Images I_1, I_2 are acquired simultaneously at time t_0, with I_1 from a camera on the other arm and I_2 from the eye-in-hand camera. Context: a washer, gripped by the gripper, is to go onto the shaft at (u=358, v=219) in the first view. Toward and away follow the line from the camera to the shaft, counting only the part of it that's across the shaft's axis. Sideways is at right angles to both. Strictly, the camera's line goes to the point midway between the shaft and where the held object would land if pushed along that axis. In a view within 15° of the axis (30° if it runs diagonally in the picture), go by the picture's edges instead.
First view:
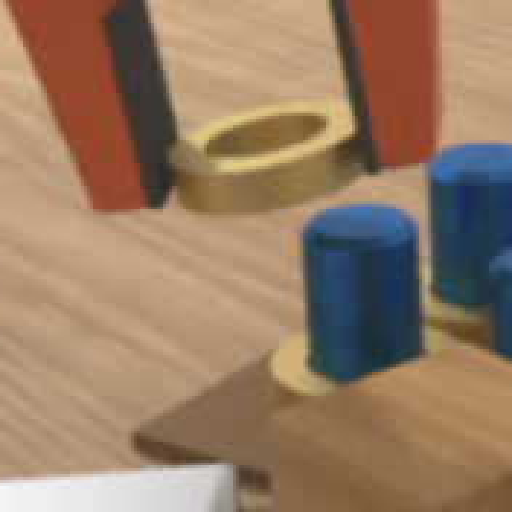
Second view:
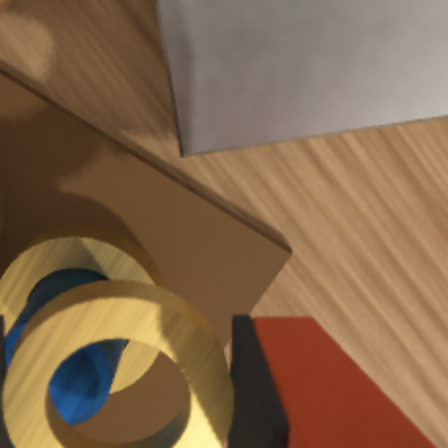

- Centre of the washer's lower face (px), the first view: (275, 178)
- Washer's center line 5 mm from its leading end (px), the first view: (266, 141)
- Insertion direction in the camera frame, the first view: [0.08, 0.95, 0.32]
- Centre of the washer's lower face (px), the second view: (118, 381)
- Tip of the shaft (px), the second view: (49, 379)
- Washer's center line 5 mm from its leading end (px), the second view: (118, 401)
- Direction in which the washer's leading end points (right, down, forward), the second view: [0.00, -0.33, 0.94]
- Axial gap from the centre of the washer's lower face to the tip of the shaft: 7.2 mm
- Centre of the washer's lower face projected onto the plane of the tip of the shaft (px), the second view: (126, 354)
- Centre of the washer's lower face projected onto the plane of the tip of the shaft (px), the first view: (279, 232)
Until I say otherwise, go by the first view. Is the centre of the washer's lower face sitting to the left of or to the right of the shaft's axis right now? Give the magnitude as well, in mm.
10.2 mm left
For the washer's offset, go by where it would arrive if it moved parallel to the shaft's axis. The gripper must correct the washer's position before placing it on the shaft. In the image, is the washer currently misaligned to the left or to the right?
To the left
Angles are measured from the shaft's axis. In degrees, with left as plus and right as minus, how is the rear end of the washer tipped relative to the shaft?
+8°
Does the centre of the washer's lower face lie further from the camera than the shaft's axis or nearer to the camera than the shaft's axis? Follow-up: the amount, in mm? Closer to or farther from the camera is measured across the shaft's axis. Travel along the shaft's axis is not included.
2.8 mm nearer
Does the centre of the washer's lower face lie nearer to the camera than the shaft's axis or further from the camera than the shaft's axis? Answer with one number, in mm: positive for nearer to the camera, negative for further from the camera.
2.8
